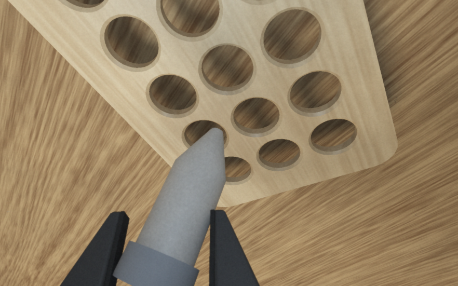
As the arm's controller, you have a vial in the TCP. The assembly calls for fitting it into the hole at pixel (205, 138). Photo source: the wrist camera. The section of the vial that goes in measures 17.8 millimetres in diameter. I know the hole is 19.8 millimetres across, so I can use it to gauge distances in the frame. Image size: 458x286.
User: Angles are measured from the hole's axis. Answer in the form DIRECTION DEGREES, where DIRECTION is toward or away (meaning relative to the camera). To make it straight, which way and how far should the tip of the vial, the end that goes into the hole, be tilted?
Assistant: away 21
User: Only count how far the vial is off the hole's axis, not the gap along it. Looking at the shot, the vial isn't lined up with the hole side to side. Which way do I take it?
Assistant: Left
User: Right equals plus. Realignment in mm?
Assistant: -4.4 mm
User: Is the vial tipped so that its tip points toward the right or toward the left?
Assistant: Its tip points toward the right.
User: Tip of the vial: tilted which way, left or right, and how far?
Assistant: 15° to the right
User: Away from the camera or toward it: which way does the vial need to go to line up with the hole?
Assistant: away
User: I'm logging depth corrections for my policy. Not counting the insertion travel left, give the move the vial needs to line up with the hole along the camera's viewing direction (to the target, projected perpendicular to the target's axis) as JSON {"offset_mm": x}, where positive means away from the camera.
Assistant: {"offset_mm": 24.2}
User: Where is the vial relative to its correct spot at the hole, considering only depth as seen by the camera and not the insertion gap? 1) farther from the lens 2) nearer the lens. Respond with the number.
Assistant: 2
